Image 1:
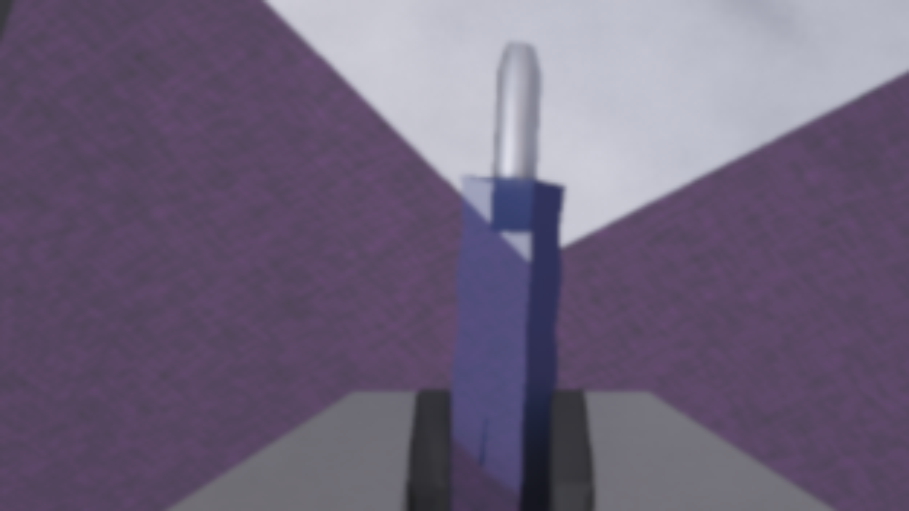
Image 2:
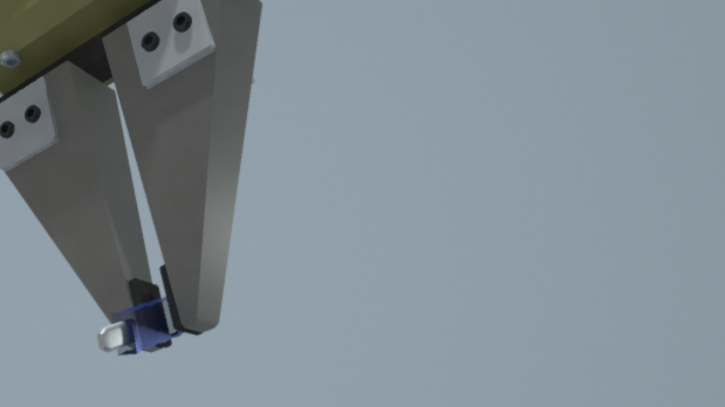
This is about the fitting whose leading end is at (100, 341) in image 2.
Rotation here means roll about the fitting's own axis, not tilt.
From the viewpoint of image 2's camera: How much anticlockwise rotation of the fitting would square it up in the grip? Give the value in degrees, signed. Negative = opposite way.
15
